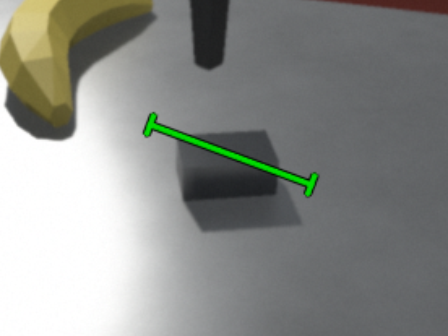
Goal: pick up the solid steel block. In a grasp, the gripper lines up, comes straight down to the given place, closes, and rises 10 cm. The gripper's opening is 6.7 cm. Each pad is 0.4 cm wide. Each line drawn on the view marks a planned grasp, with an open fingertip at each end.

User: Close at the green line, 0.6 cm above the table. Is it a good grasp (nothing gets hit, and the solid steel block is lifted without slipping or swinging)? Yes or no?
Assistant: No
